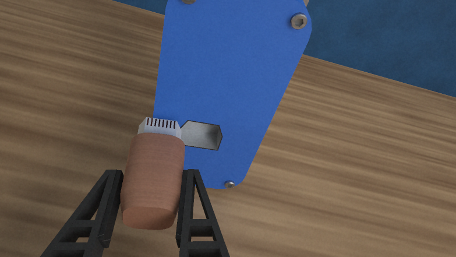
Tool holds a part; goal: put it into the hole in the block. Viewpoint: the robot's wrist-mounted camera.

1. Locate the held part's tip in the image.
(160, 130)

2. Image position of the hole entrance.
(200, 135)

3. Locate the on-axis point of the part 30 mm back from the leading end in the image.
(150, 203)

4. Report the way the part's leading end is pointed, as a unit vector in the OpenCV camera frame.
[-0.05, -0.73, 0.68]

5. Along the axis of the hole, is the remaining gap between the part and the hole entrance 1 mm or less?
Yes

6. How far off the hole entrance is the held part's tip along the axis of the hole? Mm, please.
0.7 mm

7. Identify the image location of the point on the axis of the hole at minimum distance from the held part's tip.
(200, 136)

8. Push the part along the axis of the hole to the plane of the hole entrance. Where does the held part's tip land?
(160, 128)

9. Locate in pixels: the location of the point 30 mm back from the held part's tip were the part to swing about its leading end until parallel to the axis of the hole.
(146, 200)

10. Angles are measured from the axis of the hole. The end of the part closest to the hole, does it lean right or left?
It leans left.

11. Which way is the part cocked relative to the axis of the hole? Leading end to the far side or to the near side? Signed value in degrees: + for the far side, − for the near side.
-3

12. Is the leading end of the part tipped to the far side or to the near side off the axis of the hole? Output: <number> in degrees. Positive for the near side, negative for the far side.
3

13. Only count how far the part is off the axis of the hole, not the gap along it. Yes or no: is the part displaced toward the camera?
Yes
